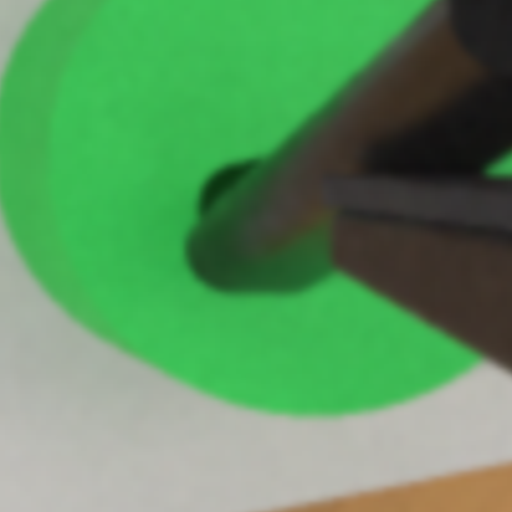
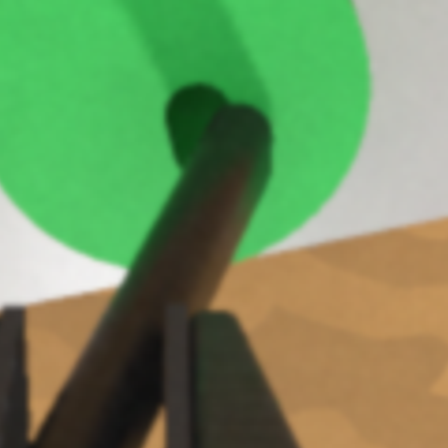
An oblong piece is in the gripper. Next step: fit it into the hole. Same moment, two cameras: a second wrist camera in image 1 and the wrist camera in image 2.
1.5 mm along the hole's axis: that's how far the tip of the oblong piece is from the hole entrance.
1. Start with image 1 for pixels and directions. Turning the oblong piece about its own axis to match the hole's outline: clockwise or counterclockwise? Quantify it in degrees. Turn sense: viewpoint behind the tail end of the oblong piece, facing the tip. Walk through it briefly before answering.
Across its tip, its midline runs from [252, 210] to [260, 294]
Matched to the hole, that would run from [242, 211] to [270, 293]
So it's rolled about 13° clockwise
Answer: Counterclockwise, 13°
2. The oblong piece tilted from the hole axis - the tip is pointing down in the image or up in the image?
Down
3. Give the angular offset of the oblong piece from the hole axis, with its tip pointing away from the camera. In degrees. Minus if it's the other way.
8
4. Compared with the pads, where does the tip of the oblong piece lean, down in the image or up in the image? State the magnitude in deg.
Down, 17°
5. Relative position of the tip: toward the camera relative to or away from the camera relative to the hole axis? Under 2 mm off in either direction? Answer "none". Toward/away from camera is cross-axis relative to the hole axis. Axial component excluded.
none
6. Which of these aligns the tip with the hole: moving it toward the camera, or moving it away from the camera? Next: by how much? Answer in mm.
Away, 0.4 mm
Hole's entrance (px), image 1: [268, 200]
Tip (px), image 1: [256, 252]
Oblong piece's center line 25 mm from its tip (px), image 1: [340, 186]
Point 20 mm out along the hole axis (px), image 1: [354, 219]
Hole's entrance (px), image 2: [202, 132]
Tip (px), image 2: [241, 149]
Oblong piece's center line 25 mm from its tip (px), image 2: [181, 264]
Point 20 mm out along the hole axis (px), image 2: [208, 214]
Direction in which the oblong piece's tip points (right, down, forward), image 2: [0.29, -0.61, 0.74]
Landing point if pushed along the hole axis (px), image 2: [240, 143]
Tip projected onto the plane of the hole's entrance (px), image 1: [251, 250]
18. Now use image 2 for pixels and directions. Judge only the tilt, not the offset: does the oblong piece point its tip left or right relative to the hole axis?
Right
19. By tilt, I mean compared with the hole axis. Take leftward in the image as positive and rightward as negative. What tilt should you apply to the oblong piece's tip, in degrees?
18°
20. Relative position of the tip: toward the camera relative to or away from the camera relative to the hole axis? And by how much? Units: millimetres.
Away, 2.0 mm
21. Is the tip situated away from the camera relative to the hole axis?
Yes
